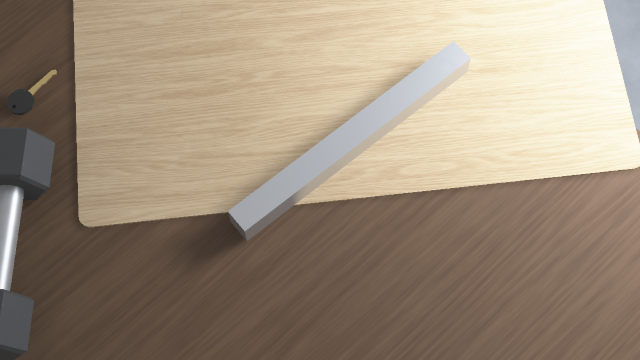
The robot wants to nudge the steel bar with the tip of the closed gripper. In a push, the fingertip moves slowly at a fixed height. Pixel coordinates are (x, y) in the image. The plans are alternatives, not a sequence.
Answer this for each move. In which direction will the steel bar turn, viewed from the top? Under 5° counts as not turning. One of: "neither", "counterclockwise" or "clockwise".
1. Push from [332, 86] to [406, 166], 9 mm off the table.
clockwise
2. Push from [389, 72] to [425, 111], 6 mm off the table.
clockwise
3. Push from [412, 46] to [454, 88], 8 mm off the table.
clockwise
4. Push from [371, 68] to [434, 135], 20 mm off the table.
clockwise
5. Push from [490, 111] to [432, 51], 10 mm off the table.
counterclockwise
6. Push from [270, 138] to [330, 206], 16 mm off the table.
counterclockwise
